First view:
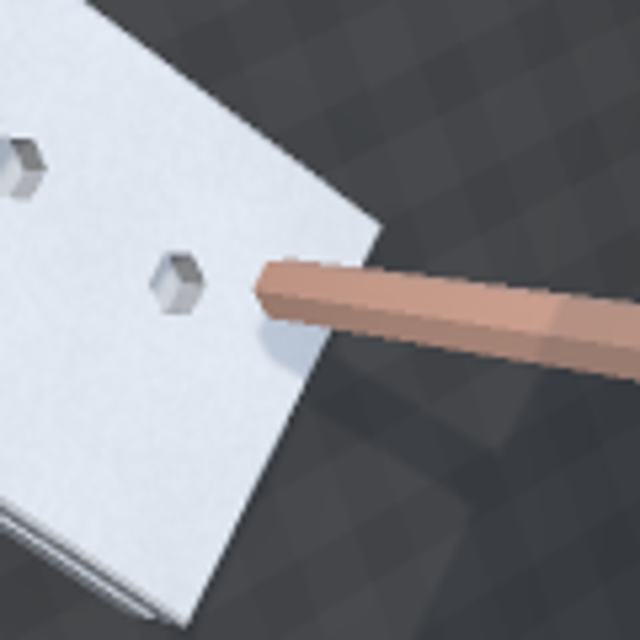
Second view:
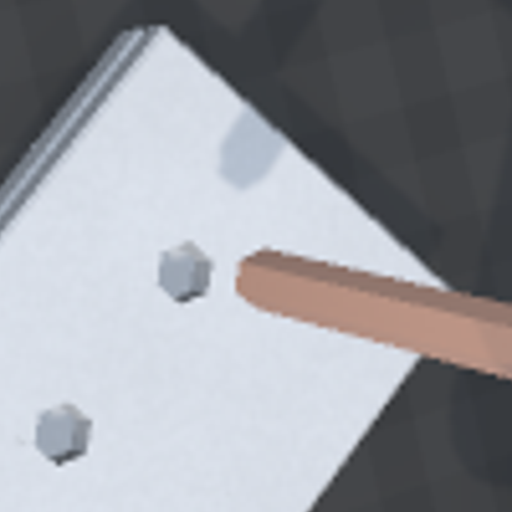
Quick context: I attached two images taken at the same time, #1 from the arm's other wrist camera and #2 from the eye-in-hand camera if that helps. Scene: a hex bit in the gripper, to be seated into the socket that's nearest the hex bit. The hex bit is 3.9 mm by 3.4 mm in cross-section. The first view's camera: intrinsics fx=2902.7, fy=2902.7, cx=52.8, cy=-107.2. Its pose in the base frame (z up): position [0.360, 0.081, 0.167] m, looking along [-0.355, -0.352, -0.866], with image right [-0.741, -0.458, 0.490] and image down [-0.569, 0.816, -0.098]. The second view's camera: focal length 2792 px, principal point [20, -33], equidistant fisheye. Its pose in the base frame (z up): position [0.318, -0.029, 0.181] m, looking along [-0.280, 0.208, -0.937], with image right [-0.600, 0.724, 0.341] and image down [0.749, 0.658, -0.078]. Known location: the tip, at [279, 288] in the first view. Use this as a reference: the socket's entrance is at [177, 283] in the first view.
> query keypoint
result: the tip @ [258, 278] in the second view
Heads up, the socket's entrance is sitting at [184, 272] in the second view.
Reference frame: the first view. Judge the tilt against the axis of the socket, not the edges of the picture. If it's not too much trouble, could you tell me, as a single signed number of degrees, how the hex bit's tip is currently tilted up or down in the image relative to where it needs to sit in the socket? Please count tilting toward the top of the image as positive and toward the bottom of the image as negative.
+3°

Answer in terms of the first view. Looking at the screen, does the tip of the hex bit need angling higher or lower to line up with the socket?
Lower

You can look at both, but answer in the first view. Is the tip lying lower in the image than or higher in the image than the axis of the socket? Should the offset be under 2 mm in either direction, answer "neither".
neither

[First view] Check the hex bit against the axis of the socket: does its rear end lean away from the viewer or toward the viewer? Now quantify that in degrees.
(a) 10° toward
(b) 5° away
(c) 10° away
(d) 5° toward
d

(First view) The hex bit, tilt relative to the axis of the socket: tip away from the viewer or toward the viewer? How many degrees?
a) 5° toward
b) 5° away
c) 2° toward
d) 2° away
b
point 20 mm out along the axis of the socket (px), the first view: [359, 290]
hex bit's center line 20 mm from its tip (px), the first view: [458, 314]
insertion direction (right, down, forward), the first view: [-0.49, 0.10, 0.87]
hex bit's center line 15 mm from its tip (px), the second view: [374, 307]
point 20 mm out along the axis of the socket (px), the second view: [314, 279]
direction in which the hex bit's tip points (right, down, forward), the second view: [-0.38, -0.02, 0.93]
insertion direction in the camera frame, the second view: [-0.34, 0.08, 0.94]
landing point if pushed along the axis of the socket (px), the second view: [185, 274]
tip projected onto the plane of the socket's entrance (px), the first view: [176, 284]

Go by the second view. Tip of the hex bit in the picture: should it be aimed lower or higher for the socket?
lower

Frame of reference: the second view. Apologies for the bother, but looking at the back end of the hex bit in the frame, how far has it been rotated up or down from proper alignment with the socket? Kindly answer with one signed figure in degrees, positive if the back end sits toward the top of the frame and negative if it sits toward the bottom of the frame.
-5°
